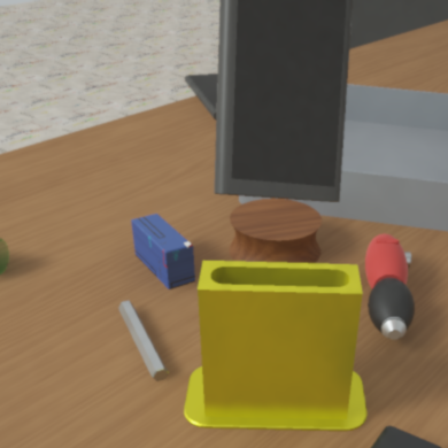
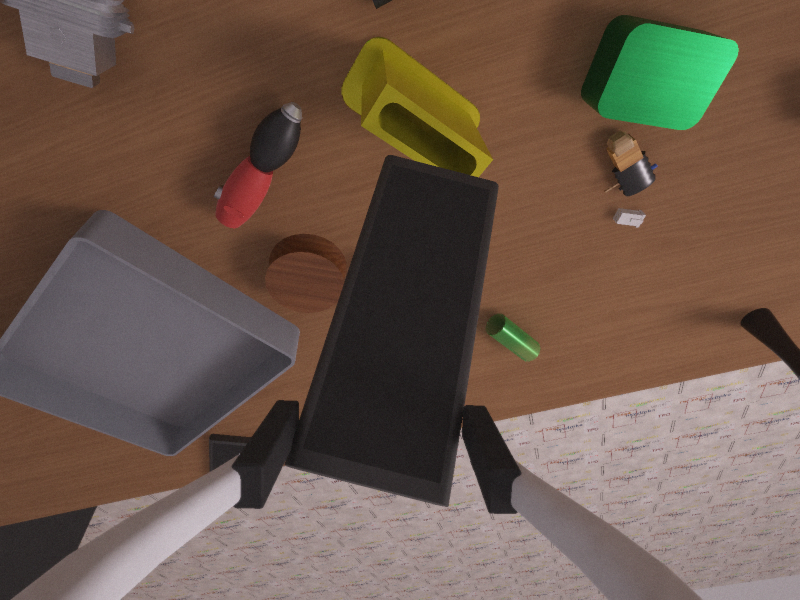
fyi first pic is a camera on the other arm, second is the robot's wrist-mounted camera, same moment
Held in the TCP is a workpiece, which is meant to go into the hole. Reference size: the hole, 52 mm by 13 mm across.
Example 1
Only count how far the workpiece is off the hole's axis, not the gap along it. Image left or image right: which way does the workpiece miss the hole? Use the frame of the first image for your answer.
Image left
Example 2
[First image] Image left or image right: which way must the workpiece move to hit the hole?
Image right
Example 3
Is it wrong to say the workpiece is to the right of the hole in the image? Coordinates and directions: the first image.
Yes
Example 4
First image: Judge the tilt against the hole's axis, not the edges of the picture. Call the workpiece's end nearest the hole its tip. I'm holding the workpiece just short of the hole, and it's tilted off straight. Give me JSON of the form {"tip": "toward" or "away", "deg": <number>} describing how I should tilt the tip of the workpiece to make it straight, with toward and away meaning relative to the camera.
{"tip": "away", "deg": 26}
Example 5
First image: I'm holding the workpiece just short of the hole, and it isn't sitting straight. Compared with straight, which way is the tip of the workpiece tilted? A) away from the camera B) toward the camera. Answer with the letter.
B
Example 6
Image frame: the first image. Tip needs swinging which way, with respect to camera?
Away from the camera.
